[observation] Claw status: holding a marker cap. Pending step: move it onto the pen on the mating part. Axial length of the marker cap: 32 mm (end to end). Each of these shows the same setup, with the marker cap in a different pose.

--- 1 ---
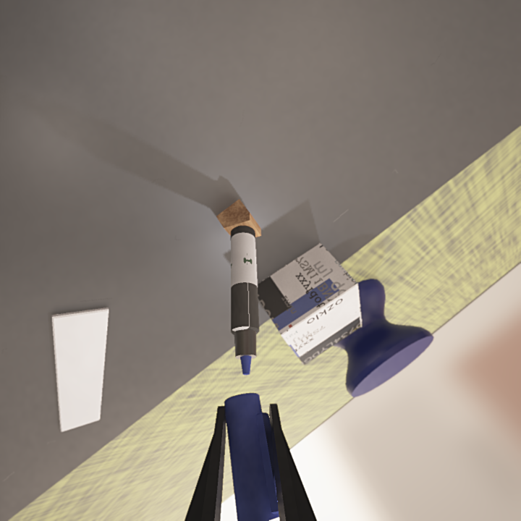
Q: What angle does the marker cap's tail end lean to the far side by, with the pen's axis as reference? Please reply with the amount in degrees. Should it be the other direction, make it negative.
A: -5

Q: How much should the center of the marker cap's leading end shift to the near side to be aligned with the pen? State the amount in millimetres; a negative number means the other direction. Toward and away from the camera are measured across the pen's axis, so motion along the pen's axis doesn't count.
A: -0.1

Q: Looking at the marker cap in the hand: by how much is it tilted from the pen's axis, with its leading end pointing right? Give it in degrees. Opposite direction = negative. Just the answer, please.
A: -8
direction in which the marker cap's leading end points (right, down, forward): [-0.18, -0.80, 0.58]

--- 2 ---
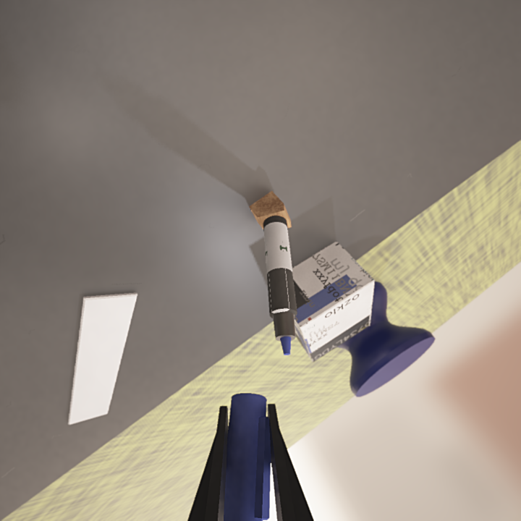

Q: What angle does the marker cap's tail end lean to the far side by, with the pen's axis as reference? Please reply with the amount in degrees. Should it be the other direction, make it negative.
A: -5

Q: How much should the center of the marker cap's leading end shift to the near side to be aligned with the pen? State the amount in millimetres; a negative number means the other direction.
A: 0.0

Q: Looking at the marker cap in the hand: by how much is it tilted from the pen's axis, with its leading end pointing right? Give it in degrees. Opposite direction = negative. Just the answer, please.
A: +5
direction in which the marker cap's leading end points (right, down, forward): [0.05, -0.79, 0.61]

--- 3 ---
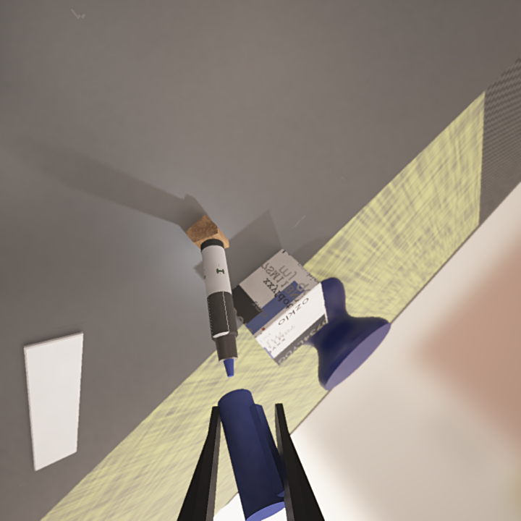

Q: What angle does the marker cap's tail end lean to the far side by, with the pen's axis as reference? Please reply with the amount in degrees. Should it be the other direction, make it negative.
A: -18

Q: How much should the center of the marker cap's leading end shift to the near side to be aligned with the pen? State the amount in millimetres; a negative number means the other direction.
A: -7.8

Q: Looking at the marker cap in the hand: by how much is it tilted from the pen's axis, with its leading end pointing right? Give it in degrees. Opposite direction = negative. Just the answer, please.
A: -7
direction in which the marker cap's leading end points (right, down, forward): [-0.33, -0.60, 0.73]

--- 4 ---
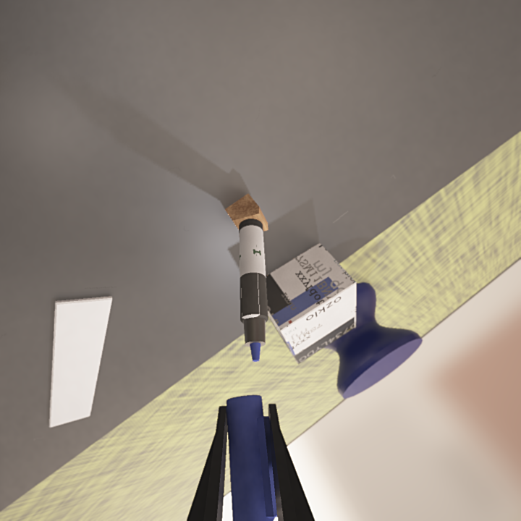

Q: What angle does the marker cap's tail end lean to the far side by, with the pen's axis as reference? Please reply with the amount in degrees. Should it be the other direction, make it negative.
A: +2

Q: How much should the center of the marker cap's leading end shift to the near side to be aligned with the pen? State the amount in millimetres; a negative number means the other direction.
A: +0.2

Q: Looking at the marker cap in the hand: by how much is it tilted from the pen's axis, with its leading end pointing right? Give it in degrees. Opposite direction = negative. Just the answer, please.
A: -4
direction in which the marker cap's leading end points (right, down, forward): [-0.11, -0.86, 0.51]

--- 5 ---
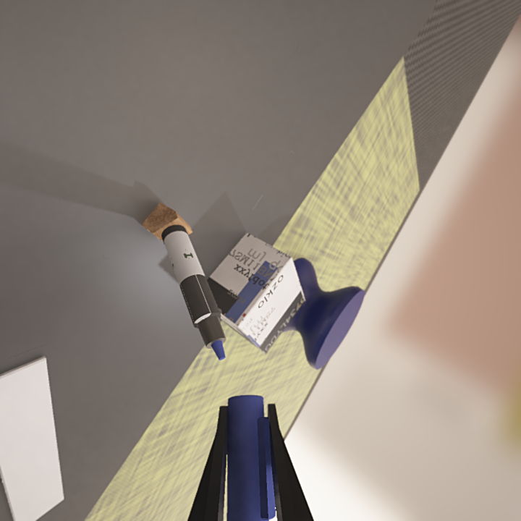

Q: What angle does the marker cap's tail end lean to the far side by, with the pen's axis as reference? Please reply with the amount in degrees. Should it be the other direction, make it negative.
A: +1

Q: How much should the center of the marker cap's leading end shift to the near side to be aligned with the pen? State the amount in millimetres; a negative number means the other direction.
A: +3.3

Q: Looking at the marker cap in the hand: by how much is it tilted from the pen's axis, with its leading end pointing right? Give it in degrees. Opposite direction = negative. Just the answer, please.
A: +22
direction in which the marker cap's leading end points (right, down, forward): [-0.05, -0.84, 0.53]
